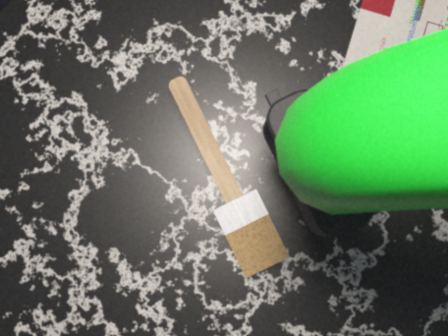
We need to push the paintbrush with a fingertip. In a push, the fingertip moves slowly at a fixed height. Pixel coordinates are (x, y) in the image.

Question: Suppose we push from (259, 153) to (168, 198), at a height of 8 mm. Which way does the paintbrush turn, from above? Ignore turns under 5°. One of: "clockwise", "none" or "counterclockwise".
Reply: counterclockwise
